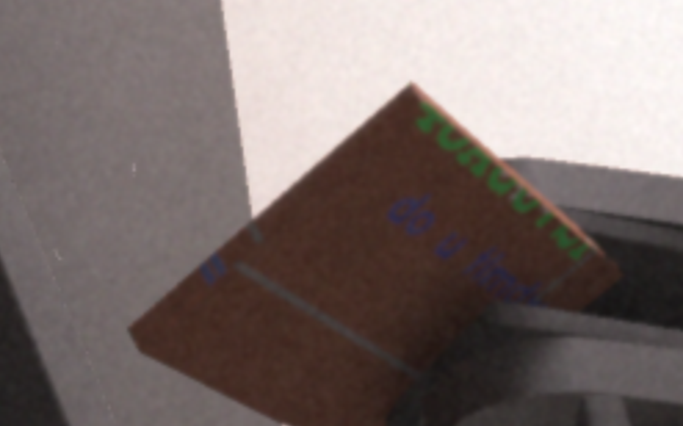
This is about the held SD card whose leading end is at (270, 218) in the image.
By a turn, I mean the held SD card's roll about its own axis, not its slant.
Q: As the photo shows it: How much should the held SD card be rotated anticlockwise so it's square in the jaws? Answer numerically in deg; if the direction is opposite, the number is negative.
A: -19.7
